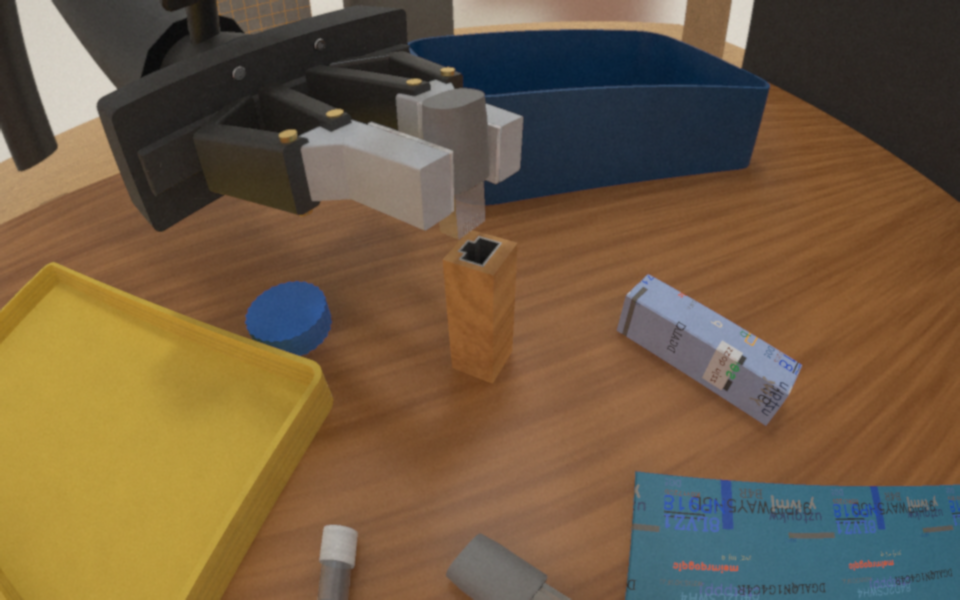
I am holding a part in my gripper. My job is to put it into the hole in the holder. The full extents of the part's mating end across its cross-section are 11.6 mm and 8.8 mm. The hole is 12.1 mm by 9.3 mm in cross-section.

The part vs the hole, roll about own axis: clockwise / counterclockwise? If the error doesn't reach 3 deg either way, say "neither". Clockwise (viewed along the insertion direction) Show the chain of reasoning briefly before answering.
Across its lower end, its midline runs from (451, 222) to (475, 231)
Matched to the hole, that would run from (449, 223) to (477, 230)
So it's rolled about 12° clockwise
Final answer: Clockwise

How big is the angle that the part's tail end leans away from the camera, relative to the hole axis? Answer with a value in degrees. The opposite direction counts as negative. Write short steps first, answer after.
Lower end at (463, 226)
30 mm back along its center line: (455, 126)
If it were straight, that would be at (458, 127)
The difference has a component of 1.0 px away from the camera
At about 1.54 px/mm, that's 1.0 / 1.54 = 0.6 mm
Its tail end leans asin(0.6 / 30) = 1° that way, so its lower end points towards the camera
Final answer: 1

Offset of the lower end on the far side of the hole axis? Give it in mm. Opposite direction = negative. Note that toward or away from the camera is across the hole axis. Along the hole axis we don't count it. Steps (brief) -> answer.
Lower end at (463, 226), hole at (480, 251)
Gap along the axis ≈ 12.8 mm
Pushed straight in, it lands at (464, 262)
Its miss has a component of 10.9 px towards the camera
Scale that way ≈ 2.06 px/mm
Offset = 10.9 / 2.06 = 5.3 mm
Final answer: -5.3

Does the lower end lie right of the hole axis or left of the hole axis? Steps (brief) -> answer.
Lower end at (463, 226), hole at (480, 251)
Gap along the axis ≈ 12.8 mm
Pushed straight in, it lands at (464, 262)
Its miss has a component of 16.4 px left
Scale that way ≈ 3.33 px/mm
Offset = 16.4 / 3.33 = 4.9 mm
Final answer: Left

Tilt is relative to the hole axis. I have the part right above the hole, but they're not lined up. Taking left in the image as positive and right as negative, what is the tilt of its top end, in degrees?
2°

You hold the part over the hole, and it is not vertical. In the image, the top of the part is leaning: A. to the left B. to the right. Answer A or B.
A
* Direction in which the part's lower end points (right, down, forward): [0.04, 0.74, 0.67]
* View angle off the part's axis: 57 deg
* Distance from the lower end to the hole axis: 7.2 mm
